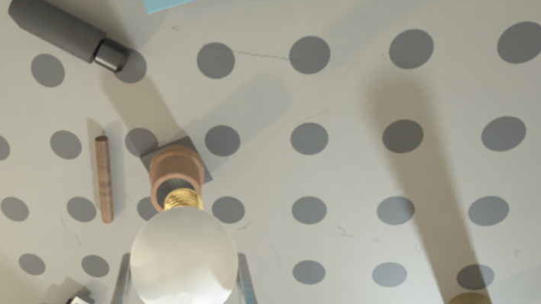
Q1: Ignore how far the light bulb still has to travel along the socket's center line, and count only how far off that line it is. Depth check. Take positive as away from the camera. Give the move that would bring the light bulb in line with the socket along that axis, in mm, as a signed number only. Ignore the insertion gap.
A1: +1.7
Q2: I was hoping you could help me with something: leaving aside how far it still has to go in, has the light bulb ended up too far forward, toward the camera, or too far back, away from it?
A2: forward
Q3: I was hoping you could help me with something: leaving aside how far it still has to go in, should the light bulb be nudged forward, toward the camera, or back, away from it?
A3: back
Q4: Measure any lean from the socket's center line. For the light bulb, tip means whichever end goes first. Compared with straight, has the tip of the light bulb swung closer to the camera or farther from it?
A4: farther
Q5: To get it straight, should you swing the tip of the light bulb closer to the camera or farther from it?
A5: closer
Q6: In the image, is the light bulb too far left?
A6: No
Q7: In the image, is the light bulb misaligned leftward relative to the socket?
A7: No
